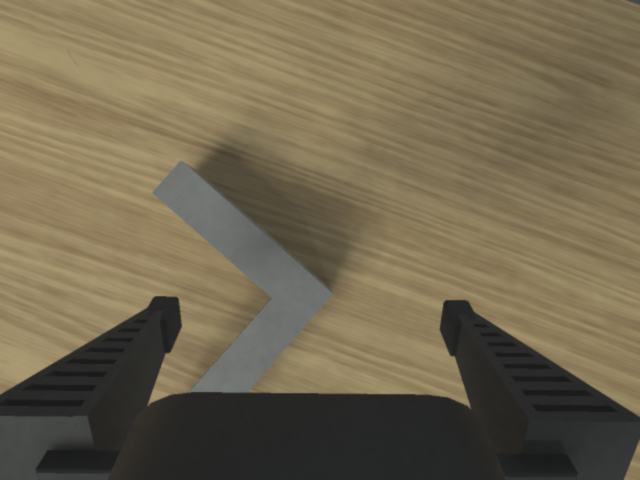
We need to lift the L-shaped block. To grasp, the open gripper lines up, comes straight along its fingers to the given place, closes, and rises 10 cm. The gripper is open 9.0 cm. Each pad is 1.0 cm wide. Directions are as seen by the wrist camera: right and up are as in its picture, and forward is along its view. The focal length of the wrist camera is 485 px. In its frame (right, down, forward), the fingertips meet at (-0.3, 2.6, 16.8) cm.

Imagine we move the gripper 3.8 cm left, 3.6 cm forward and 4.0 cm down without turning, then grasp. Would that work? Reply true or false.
true

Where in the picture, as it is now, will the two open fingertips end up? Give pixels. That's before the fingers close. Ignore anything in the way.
(113, 395) and (328, 397)

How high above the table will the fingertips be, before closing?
1.6 cm

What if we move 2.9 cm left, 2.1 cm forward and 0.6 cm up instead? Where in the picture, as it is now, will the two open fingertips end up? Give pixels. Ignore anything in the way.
(120, 289) and (352, 292)

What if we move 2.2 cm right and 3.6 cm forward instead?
(257, 299) and (471, 302)

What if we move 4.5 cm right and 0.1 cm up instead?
(310, 308) and (569, 312)

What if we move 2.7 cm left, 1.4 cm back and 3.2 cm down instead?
(83, 420) and (368, 423)

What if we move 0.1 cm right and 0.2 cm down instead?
(183, 316) and (444, 320)
